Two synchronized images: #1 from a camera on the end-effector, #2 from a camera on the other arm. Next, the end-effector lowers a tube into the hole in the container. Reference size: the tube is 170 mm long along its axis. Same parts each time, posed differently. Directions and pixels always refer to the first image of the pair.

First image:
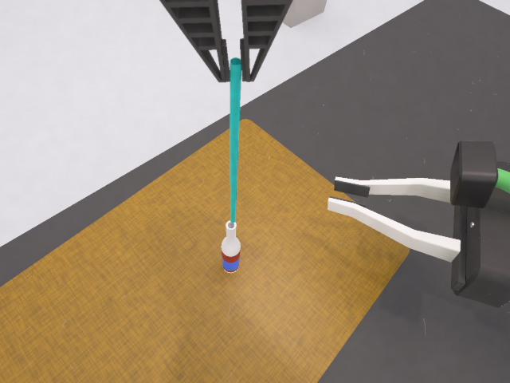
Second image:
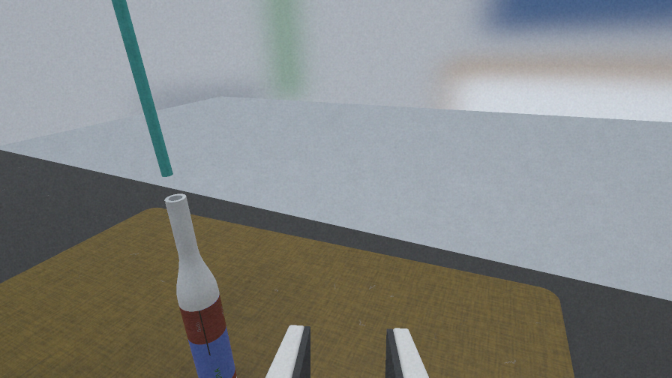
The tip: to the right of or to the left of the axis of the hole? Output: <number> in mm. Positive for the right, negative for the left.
+1.6
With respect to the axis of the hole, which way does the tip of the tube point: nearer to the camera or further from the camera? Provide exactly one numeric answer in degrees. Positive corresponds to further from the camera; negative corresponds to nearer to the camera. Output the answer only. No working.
+2
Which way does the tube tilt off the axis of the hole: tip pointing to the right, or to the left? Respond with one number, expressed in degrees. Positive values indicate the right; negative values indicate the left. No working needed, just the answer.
0
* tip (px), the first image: [232, 220]
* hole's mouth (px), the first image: [231, 225]
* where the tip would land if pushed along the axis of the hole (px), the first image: [232, 226]
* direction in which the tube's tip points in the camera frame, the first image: [-0.07, 0.48, 0.88]

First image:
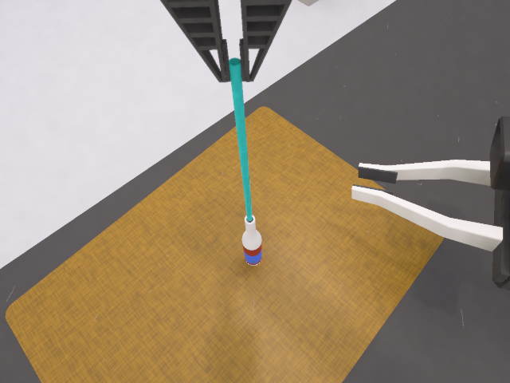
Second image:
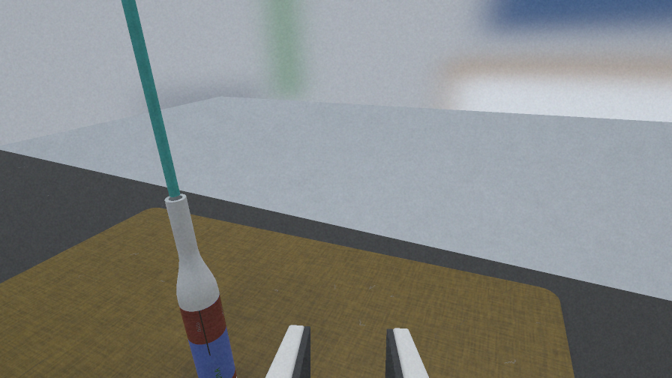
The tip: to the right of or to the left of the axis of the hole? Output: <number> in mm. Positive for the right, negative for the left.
0.0
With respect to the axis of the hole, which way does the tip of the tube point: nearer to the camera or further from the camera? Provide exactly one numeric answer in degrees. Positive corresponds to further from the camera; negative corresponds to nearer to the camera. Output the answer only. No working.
0
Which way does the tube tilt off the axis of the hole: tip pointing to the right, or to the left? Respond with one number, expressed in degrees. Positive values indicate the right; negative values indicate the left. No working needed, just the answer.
0
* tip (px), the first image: [249, 218]
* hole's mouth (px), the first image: [249, 219]
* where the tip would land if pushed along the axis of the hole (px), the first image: [249, 219]
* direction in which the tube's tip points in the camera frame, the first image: [0.02, 0.47, 0.88]

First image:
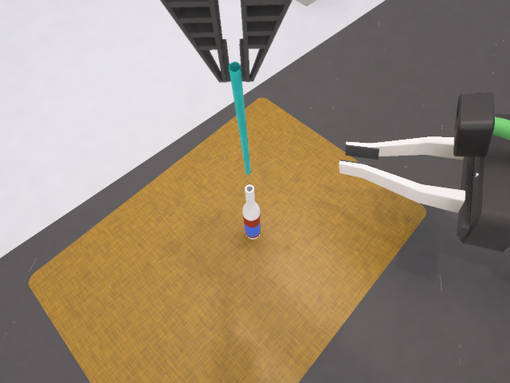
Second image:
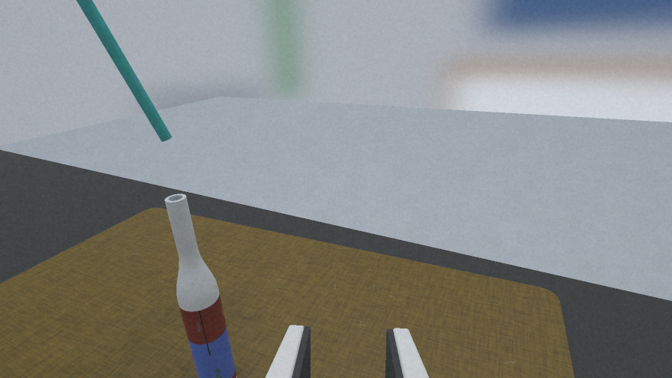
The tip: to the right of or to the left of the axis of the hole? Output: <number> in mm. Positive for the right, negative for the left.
+0.2
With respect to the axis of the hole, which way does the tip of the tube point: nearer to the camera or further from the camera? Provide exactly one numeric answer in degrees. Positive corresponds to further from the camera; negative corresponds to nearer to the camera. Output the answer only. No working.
+17
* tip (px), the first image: [248, 172]
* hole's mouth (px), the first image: [249, 188]
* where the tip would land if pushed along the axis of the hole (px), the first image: [249, 186]
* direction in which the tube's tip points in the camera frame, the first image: [0.01, 0.19, 0.98]

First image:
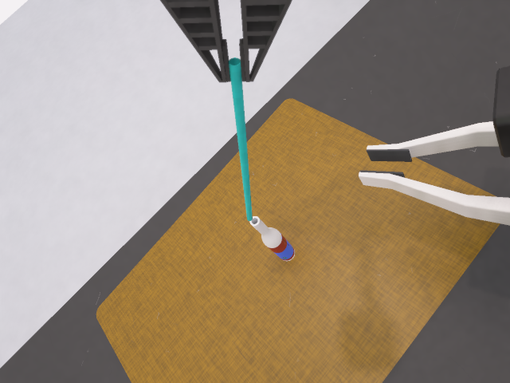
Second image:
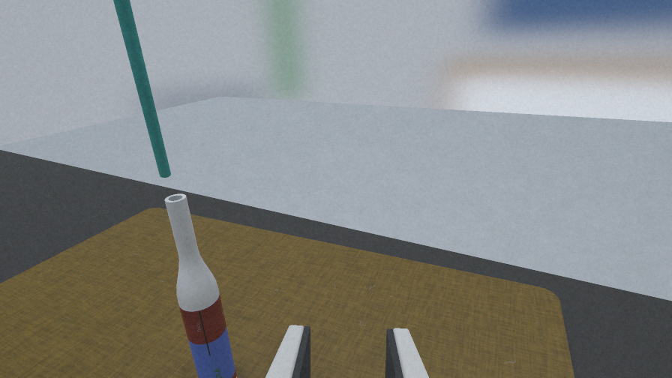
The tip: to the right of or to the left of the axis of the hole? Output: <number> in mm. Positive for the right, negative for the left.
-0.4
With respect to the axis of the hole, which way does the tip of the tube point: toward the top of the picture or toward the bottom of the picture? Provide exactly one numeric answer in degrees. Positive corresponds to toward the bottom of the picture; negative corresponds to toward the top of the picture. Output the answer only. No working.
+2
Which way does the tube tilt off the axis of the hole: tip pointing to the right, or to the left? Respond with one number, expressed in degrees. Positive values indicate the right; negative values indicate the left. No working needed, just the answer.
-18
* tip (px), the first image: [249, 218]
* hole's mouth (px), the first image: [254, 220]
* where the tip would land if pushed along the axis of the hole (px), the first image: [254, 222]
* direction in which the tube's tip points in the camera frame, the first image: [0.02, 0.47, 0.88]

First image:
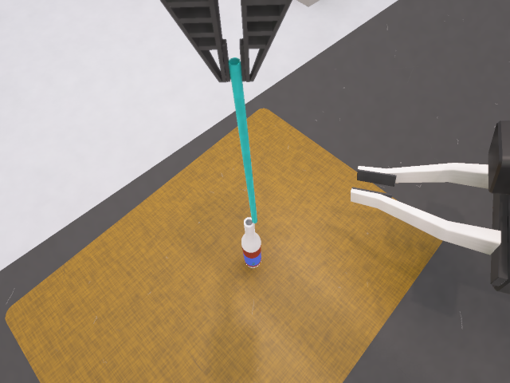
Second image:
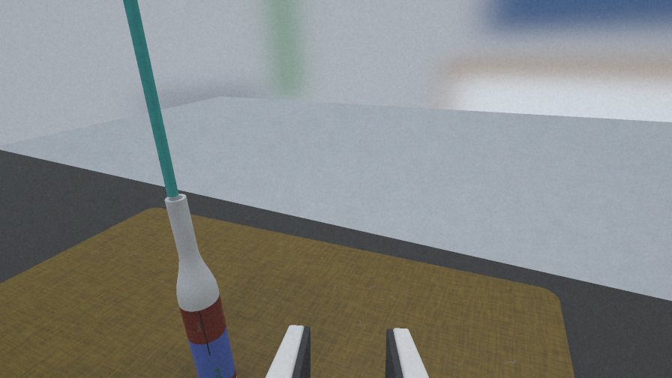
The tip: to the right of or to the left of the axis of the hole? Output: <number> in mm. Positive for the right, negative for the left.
+5.4
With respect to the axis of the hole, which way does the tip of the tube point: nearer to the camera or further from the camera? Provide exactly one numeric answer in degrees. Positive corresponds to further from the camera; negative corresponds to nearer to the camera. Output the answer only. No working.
-1
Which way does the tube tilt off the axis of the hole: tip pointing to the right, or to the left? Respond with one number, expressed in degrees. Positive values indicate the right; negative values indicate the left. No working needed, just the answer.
+2
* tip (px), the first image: [254, 220]
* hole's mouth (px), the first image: [249, 222]
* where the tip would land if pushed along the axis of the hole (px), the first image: [254, 222]
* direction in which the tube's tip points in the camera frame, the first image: [0.05, 0.48, 0.88]
